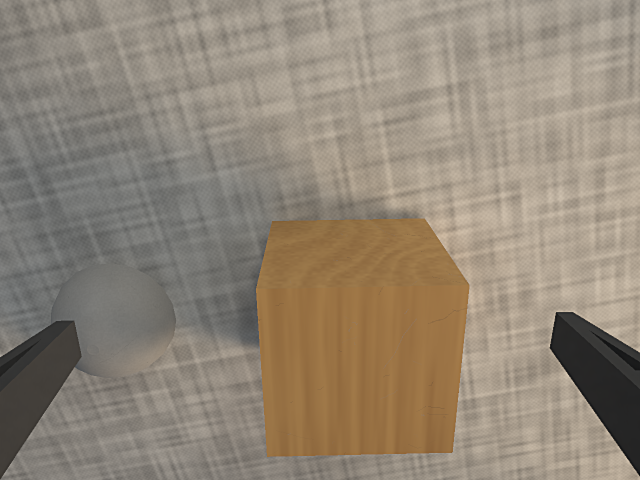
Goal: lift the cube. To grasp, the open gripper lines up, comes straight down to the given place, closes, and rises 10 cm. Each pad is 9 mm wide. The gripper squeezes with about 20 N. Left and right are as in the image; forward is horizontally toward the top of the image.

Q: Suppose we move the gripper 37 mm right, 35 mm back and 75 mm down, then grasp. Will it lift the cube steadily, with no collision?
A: No.
